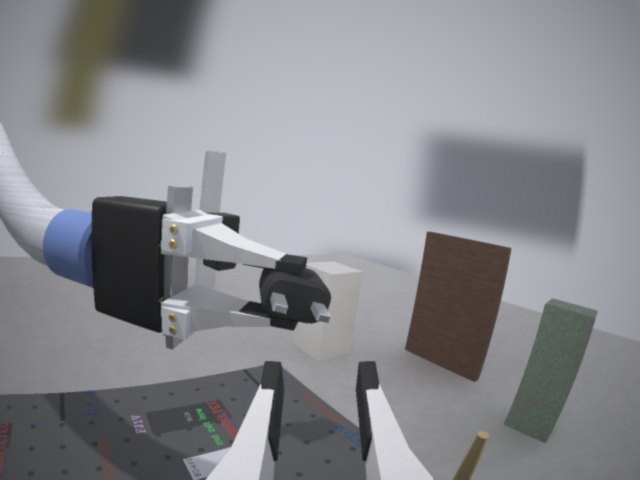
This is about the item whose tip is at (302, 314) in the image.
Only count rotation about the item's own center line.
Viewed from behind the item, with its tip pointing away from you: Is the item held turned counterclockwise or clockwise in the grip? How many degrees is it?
counterclockwise, 11°
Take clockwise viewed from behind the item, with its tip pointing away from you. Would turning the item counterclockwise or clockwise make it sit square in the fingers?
clockwise
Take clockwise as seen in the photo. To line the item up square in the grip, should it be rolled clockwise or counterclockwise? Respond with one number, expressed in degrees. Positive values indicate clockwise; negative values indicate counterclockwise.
-11
